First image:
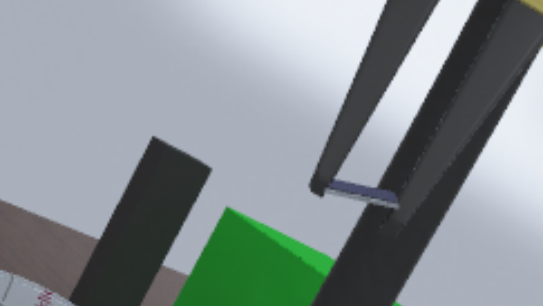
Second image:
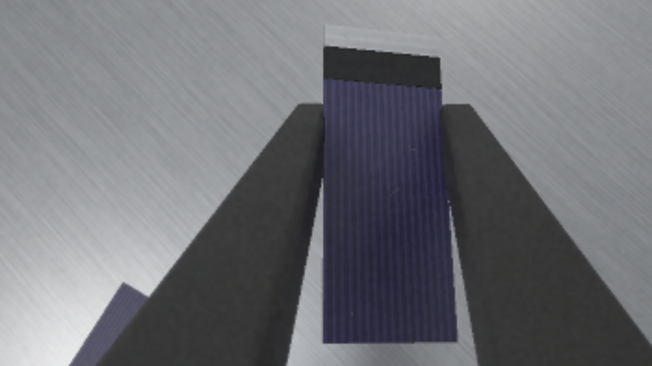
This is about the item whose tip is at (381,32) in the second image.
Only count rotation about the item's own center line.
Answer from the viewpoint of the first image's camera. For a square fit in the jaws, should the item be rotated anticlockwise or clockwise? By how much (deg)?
18° clockwise

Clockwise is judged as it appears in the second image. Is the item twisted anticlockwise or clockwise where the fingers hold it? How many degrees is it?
18° clockwise
